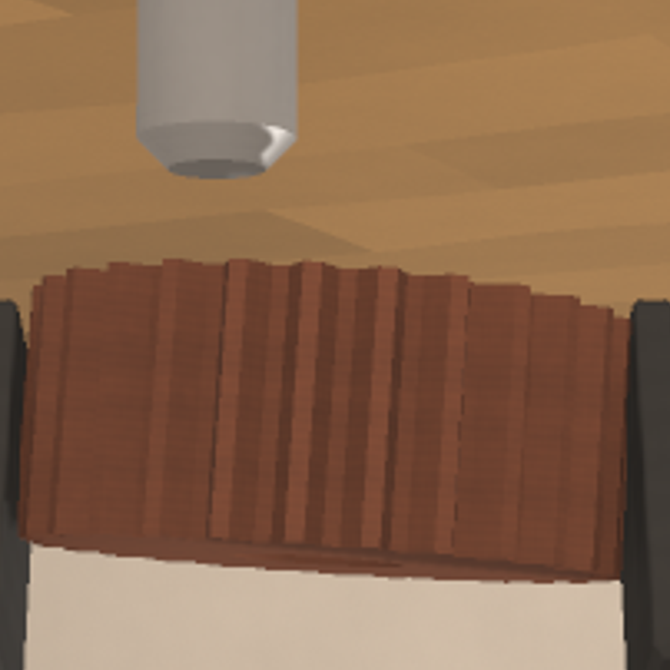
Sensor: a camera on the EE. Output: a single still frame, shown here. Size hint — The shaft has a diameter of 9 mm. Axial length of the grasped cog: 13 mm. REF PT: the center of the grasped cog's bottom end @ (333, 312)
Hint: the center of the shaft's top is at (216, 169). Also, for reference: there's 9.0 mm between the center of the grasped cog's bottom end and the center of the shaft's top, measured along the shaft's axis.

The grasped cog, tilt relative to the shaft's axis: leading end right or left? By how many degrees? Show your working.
Leading end at (333, 312)
10 mm back along its center line: (320, 499)
If it were straight, that would be at (333, 500)
The difference has a component of 12.6 px left
At about 18.92 px/mm, that's 12.6 / 18.92 = 0.7 mm
Its tail end leans asin(0.7 / 10) = 4° that way, so its leading end points right
Answer: Right, 4°

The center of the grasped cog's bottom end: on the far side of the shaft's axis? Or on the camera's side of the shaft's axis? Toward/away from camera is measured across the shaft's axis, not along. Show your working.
Leading end at (333, 312), shaft at (216, 169)
Gap along the axis ≈ 9.0 mm
Pushed straight on, it lands at (333, 146)
Its miss has a component of 23.6 px towards the camera
Scale that way ≈ 3.77 px/mm
Offset = 23.6 / 3.77 = 6.3 mm
Answer: Camera's side

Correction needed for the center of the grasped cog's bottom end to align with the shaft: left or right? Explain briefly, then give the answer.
Leading end at (333, 312), shaft at (216, 169)
Gap along the axis ≈ 9.0 mm
Pushed straight on, it lands at (333, 146)
Its miss has a component of 116.4 px right
Scale that way ≈ 18.26 px/mm
Offset = 116.4 / 18.26 = 6.4 mm
Answer: Left

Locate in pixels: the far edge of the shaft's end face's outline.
(217, 179)

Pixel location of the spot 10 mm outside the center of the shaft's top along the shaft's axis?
(215, 346)

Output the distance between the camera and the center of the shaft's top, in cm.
14.1 cm

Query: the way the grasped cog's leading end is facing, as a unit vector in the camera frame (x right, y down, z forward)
[0.07, -0.99, 0.09]

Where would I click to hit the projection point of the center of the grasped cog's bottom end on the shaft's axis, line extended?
(216, 328)
